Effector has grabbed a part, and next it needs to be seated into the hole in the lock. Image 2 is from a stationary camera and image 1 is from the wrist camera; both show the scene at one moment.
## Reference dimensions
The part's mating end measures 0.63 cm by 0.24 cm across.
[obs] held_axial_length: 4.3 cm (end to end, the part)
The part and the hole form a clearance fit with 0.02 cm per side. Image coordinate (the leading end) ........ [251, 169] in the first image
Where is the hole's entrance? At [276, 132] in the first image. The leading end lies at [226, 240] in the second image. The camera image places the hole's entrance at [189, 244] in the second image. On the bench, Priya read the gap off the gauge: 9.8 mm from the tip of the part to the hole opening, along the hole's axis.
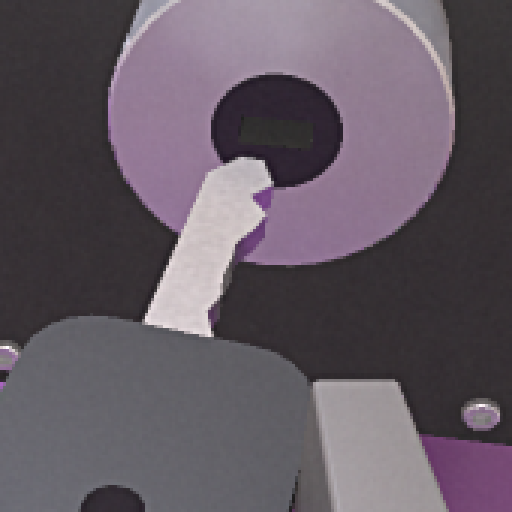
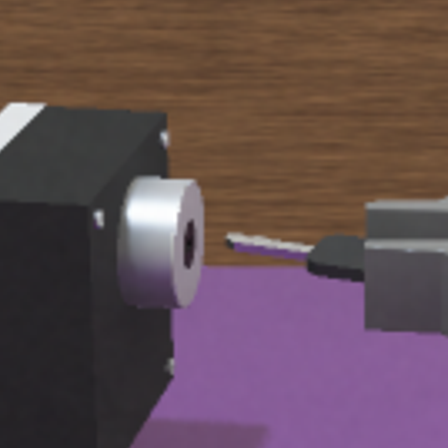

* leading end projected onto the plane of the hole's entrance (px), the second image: [187, 238]
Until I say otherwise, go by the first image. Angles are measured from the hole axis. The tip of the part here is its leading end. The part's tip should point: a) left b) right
a
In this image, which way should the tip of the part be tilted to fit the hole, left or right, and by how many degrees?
Left, 7 degrees
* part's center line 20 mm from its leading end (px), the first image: [191, 325]
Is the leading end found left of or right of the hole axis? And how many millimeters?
1.7 mm left
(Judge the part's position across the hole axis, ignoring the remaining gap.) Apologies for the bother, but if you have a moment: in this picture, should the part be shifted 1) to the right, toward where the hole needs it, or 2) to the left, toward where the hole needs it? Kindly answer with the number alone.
1
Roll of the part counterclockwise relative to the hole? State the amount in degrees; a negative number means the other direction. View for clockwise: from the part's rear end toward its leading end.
0
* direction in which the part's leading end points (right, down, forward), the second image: [-0.97, -0.12, 0.22]
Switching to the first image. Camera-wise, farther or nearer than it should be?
Nearer
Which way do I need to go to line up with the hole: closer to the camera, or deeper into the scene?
Deeper into the scene.
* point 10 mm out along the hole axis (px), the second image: [229, 246]
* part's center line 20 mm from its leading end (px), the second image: [304, 251]
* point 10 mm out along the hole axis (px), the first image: [267, 194]
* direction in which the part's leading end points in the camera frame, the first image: [0.29, -0.65, 0.70]
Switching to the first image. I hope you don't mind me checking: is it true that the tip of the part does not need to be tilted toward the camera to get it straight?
Yes
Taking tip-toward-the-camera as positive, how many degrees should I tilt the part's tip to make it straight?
-3 degrees
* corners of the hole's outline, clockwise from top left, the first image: [240, 116], [314, 122], [311, 149], [238, 142]
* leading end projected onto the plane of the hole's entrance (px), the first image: [261, 110]
